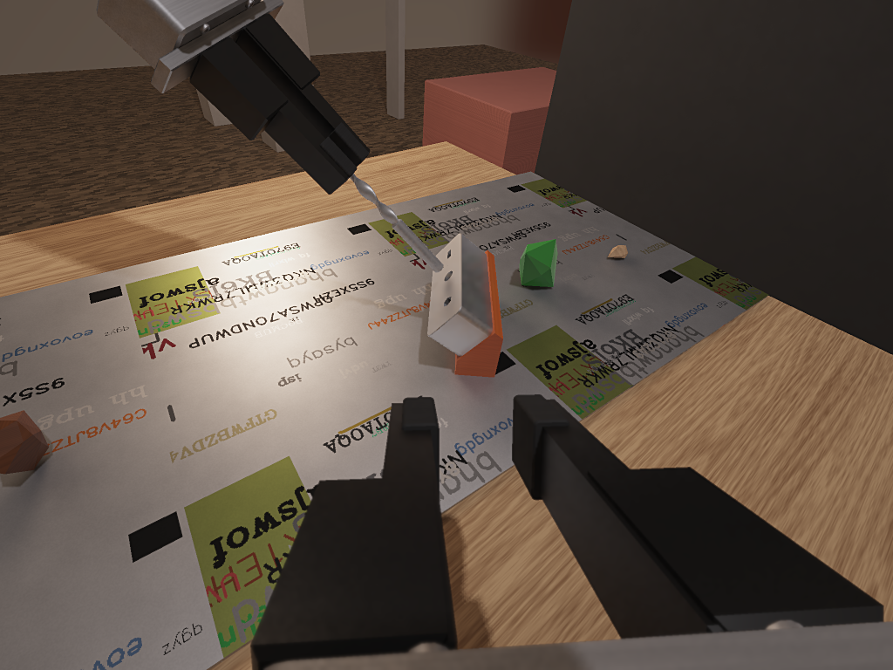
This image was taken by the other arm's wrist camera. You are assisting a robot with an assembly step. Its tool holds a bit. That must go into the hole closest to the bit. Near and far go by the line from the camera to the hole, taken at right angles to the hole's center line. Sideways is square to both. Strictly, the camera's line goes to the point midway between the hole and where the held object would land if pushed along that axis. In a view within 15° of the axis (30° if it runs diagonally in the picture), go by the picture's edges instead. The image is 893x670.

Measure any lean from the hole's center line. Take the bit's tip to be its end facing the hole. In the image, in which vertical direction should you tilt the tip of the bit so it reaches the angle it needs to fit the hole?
Up
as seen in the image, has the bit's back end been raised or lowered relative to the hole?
it's been raised.
